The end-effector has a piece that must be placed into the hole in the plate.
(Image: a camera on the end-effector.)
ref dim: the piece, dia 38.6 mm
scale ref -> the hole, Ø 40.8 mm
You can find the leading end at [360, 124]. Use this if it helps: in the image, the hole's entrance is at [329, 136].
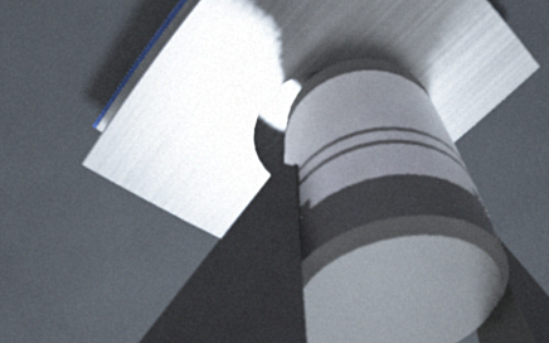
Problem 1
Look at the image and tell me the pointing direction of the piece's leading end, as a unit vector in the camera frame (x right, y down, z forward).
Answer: [0.00, -0.56, 0.83]

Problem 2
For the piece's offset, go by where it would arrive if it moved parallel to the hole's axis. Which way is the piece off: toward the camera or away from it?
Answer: Toward the camera, 2.6 mm.

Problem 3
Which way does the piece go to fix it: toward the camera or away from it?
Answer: Away from the camera, 2.6 mm.

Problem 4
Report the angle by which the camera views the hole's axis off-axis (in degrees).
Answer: 37°

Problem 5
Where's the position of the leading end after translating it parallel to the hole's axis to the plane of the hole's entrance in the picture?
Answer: [358, 120]

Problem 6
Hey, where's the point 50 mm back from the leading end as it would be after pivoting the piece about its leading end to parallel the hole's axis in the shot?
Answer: [409, 281]

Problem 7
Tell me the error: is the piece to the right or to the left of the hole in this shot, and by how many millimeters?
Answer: To the right, 8.6 millimeters

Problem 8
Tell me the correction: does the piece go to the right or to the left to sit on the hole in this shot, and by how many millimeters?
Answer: To the left, 8.6 millimeters

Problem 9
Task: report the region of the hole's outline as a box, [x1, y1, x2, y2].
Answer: [252, 68, 403, 193]

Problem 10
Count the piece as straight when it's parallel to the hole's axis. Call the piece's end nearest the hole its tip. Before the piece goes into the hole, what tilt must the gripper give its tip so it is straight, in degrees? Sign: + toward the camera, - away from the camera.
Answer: +5°

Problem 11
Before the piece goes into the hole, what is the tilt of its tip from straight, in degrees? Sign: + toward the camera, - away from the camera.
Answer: -5°

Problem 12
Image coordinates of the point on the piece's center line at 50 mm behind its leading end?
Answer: [392, 271]

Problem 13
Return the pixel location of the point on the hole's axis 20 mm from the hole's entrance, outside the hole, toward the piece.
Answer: [341, 187]

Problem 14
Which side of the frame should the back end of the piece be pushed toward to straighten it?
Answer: Right

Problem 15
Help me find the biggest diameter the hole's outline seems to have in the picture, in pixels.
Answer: 152 px

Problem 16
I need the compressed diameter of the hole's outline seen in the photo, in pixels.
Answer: 122 px

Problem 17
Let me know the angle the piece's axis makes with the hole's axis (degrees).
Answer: 6°
